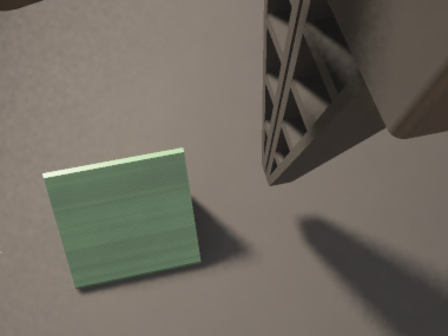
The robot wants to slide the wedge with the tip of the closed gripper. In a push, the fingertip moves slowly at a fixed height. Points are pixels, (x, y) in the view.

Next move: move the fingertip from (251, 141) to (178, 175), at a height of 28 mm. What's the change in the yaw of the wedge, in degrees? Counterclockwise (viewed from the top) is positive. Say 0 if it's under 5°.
0
